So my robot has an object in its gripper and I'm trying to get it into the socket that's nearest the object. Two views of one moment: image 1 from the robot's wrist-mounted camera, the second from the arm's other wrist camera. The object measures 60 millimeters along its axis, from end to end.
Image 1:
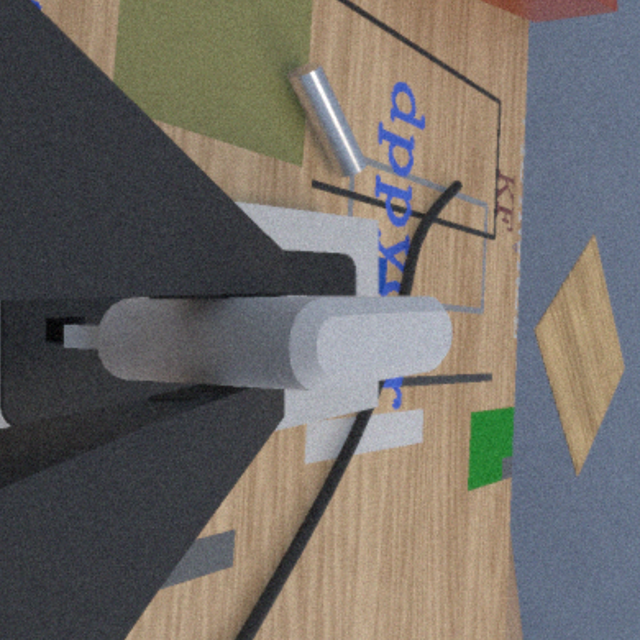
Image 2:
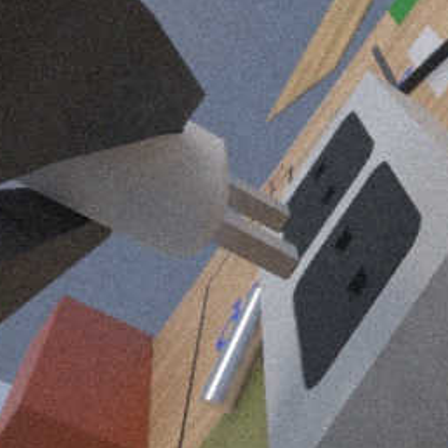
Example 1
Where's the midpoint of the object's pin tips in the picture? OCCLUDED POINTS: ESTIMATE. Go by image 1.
(136, 331)
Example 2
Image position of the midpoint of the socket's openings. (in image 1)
(118, 327)
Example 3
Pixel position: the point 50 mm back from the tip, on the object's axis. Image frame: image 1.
(346, 337)
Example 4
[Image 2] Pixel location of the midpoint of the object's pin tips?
(289, 241)
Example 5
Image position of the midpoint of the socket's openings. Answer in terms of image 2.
(349, 262)
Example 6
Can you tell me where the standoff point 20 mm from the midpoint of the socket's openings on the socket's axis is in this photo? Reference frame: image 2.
(261, 213)
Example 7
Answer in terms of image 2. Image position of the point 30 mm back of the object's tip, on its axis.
(136, 158)
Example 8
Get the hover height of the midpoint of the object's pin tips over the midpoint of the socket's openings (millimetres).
14.4 mm
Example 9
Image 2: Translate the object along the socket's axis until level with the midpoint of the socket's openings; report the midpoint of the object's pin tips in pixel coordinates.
(354, 276)
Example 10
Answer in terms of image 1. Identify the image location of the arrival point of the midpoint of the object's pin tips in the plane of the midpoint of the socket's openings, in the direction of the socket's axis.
(84, 330)
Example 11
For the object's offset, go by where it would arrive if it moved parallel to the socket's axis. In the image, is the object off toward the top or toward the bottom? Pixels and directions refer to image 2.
Bottom
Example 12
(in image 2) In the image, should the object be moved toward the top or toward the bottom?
Top
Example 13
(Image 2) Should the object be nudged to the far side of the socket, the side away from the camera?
Yes
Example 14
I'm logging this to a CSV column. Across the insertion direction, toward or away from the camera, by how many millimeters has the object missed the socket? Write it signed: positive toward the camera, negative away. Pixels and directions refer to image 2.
7.1
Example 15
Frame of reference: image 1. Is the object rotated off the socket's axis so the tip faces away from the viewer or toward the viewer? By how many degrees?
0 degrees
